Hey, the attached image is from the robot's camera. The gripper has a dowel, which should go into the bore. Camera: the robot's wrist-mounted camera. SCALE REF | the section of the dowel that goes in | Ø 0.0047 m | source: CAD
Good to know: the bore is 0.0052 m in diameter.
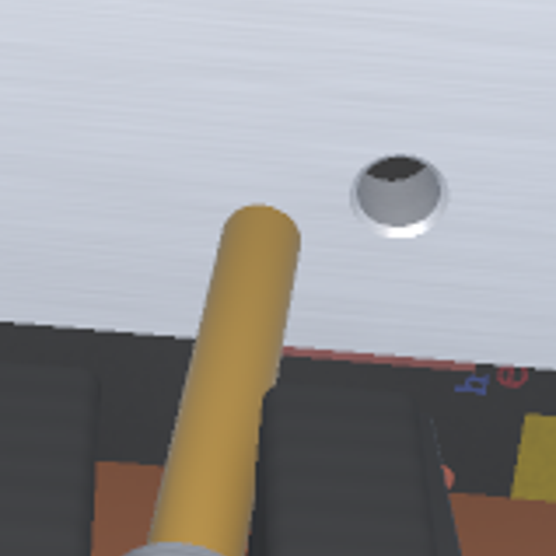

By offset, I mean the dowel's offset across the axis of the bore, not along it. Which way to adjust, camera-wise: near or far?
Far.
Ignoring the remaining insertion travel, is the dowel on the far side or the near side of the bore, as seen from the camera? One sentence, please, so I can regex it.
It is on the near side.
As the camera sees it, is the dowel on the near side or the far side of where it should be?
the near side
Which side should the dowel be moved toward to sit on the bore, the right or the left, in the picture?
right
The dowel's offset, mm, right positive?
-9 mm
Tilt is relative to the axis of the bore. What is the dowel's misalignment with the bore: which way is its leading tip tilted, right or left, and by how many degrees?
Right, 8 degrees
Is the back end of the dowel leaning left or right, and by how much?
Left, 8°
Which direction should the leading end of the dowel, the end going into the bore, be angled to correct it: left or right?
left
